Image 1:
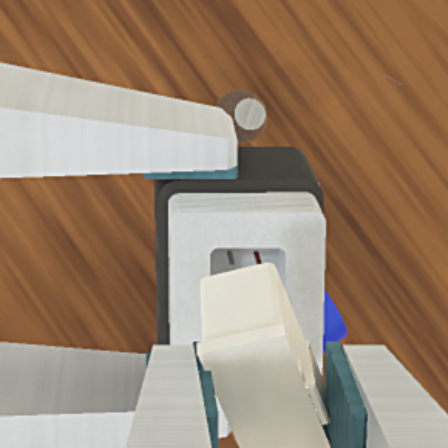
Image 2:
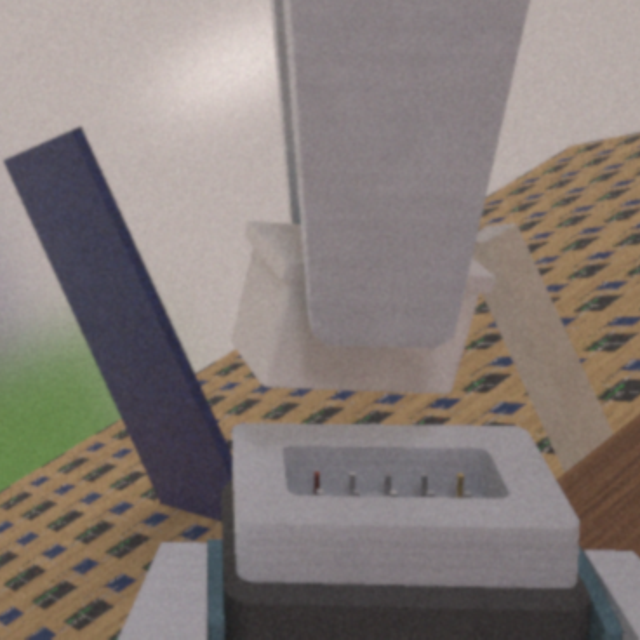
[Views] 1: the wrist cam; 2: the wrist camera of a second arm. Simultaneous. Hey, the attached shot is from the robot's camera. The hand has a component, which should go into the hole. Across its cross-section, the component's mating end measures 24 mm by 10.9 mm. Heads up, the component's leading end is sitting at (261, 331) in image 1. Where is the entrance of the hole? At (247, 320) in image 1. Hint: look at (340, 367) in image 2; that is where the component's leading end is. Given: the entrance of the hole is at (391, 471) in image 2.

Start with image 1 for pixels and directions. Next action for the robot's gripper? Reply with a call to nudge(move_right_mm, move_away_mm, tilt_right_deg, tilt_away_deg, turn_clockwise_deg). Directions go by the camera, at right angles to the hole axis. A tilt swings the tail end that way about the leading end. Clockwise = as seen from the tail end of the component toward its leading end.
nudge(-1.6, 5.8, 6, -11, 19)
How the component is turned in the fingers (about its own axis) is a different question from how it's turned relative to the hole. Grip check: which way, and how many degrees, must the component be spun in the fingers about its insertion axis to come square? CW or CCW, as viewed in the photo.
CW 19.7°
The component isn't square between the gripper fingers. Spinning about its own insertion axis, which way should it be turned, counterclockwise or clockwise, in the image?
clockwise
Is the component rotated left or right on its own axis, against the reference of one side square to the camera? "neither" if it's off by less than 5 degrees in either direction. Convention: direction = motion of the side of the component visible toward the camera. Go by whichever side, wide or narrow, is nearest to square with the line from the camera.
left
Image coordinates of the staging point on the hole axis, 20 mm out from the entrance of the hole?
(267, 399)
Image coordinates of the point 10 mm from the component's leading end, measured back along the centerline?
(267, 386)
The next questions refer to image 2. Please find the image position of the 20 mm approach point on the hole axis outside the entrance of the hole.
(393, 309)
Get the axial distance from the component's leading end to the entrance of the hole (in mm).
13 mm
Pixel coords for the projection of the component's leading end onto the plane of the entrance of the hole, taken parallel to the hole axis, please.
(339, 469)
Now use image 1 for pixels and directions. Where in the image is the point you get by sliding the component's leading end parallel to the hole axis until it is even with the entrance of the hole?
(248, 285)
